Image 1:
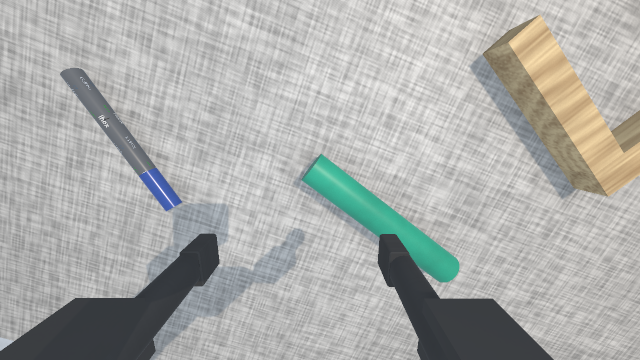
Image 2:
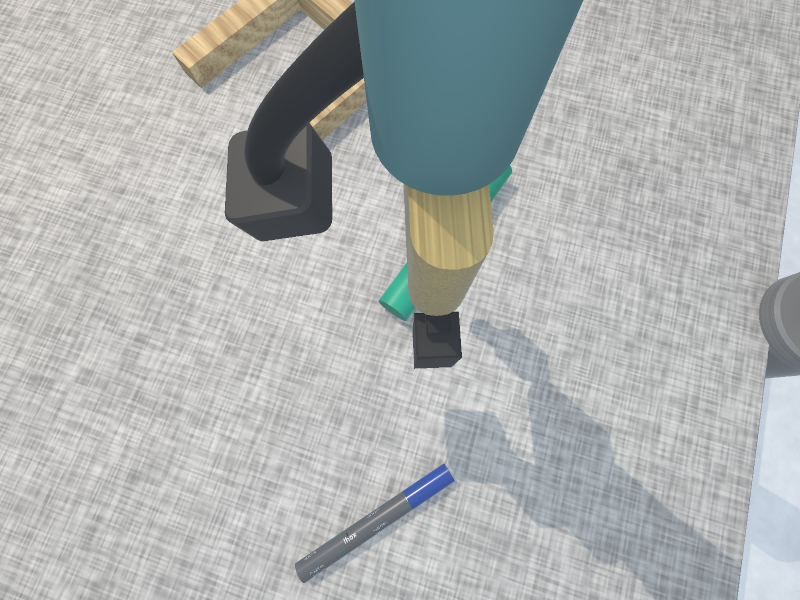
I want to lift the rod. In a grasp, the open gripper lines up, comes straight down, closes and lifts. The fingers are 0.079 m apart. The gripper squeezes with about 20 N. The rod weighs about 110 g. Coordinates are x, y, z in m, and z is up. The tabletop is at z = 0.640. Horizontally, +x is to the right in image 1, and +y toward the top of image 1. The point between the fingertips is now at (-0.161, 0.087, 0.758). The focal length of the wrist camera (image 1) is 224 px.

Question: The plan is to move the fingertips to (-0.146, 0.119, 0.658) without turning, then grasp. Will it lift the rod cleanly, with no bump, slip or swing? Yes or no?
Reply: No
